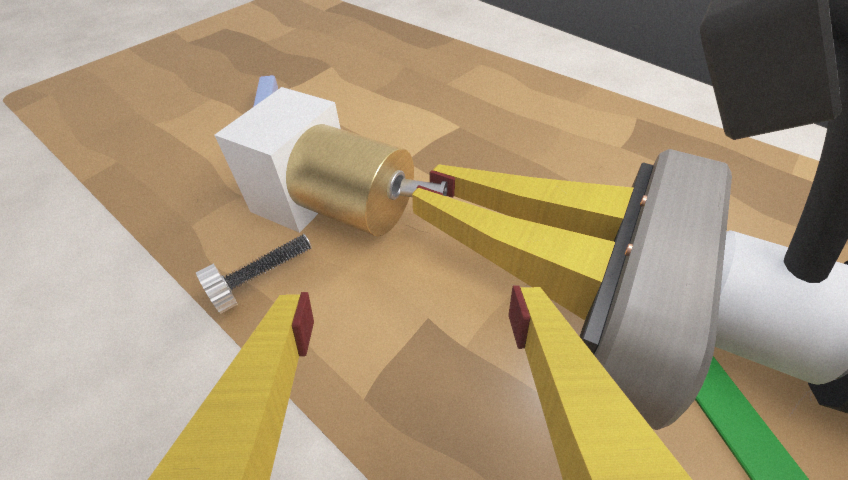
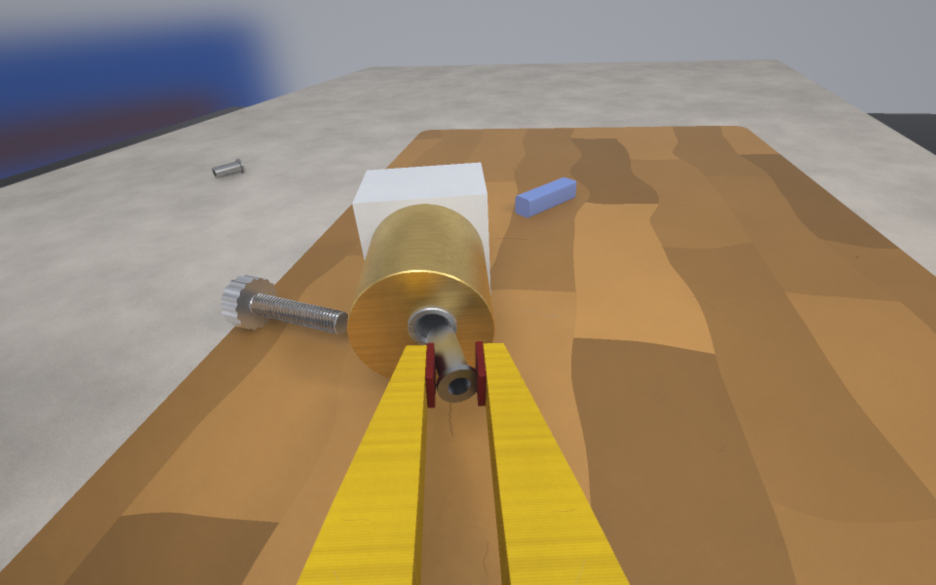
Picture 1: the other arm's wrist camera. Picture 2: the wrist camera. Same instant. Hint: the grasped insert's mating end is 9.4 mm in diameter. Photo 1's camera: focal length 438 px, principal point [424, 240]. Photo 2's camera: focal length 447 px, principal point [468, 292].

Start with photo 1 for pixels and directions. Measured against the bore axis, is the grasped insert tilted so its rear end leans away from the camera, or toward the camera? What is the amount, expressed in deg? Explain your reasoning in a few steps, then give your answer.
If it were straight, the grasped insert would be seen about 65° from end-on
It's seen about 74° from end-on
Its rear end leans 74 - 65 = 9° away from the camera, so its leading end points toward the camera
Final answer: 9° away
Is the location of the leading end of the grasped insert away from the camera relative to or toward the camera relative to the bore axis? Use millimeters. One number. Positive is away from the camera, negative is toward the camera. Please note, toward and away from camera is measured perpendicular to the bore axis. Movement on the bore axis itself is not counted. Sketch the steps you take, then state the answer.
Photo 1: leading end at [402, 187], bore at [397, 185]
Photo 2: leading end at [440, 336], bore at [432, 328]
Let g be the gap along the axis, d the offset away from photo 1's camera, and s the offset downward in photo 1
s ≈ -0.1 mm
In photo 1 it looks 2.6 mm out along the axis: 0.9 g + 0.43 d = 2.6
In photo 2 it looks 2.8 mm across the axis (right is positive): 0.77 d - 0.63 s = 2.8
Solving: g = 1.2 mm, d = 3.6 mm
Final answer: +3.6
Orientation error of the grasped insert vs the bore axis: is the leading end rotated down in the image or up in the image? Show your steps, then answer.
Leading end at [402, 187]
20 mm back along its center line: [438, 192]
If it were straight, that would be at [435, 198]
The difference has a component of 6.7 px up in the image
At about 1.9 px/mm, that's 6.7 / 1.9 = 3.5 mm
Its rear end leans asin(3.5 / 20) = 10° that way, so its leading end points down in the image
Final answer: Down
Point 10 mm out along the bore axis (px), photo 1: [414, 191]
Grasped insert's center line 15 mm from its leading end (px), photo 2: [451, 366]
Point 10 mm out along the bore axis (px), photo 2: [431, 349]
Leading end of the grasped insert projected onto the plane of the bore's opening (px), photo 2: [440, 334]
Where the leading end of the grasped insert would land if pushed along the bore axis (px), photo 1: [400, 186]
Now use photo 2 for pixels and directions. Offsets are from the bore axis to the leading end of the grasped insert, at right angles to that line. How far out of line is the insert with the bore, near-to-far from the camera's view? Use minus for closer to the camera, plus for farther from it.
+2.2 mm
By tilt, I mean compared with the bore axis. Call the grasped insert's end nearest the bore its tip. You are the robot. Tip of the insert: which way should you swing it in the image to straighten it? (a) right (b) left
a
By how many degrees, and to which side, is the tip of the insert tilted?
13° to the left
